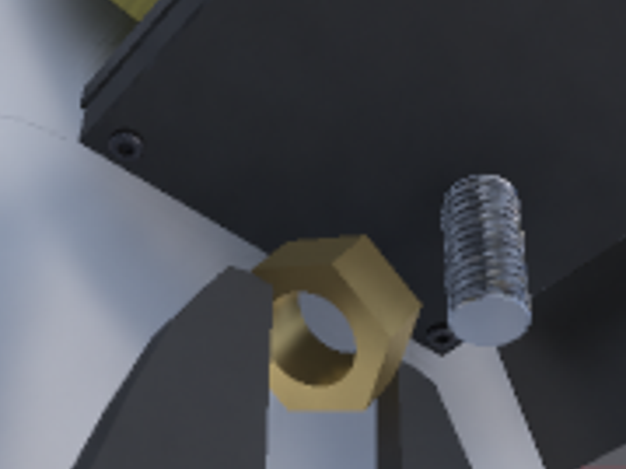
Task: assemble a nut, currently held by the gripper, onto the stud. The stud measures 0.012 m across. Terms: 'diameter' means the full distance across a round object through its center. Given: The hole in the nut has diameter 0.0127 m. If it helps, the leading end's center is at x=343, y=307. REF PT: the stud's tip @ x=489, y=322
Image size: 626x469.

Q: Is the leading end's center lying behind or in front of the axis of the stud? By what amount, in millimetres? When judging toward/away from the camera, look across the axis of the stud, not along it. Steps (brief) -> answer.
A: Leading end at x=343, y=307, stud at x=489, y=322
Gap along the axis ≈ 11.0 mm
Pushed straight on, it lands at x=344, y=246
Its miss has a component of 82.4 px toward the viewer
Scale that way ≈ 4.86 px/mm
Offset = 82.4 / 4.86 = 17.0 mm
=> 17.0 mm in front
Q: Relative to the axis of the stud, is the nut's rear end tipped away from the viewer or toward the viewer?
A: toward
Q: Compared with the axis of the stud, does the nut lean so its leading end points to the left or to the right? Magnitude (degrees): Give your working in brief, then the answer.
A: Leading end at x=343, y=307
10 mm back along its center line: x=309, y=339
If it were straight, that would be at x=342, y=368
The difference has a component of 30.3 px to the left
At about 8.1 px/mm, that's 30.3 / 8.1 = 3.7 mm
Its rear end leans asin(3.7 / 10) = 22° that way, so its leading end points to the right
=> 22 degrees right
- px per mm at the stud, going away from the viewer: 4.5
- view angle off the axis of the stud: 50 degrees
